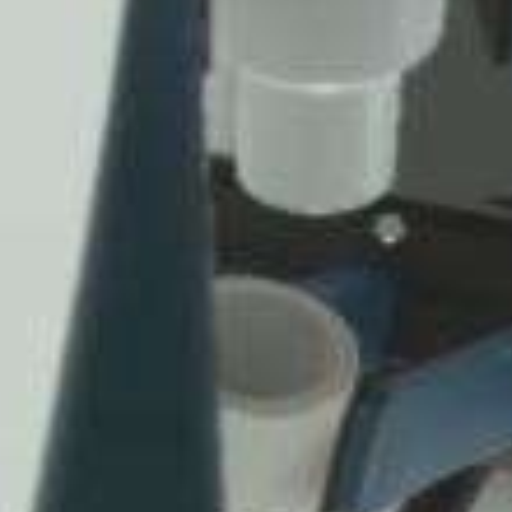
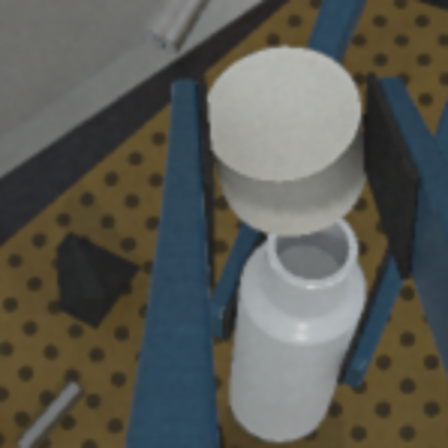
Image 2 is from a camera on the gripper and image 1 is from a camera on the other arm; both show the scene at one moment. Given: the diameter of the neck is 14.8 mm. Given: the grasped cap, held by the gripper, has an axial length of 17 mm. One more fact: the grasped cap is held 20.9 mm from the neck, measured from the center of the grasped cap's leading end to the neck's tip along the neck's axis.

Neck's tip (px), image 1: (315, 172)
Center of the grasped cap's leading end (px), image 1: (256, 343)
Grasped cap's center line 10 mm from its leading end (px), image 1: (238, 410)
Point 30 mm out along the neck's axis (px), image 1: (303, 408)
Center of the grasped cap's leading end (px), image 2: (293, 171)
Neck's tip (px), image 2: (312, 246)
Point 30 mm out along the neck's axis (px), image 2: (332, 151)
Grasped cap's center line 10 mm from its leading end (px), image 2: (286, 137)
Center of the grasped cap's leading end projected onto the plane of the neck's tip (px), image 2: (283, 235)
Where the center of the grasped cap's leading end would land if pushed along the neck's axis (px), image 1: (261, 173)
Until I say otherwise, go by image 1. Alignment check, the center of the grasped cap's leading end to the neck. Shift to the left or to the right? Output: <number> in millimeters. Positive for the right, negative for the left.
5.0
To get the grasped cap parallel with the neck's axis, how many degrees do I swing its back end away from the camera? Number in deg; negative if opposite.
-4
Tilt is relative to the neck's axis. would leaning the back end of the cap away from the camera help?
no
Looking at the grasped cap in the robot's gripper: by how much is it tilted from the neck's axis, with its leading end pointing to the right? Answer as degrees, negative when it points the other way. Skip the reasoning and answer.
10
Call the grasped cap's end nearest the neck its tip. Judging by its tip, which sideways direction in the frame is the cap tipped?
Right
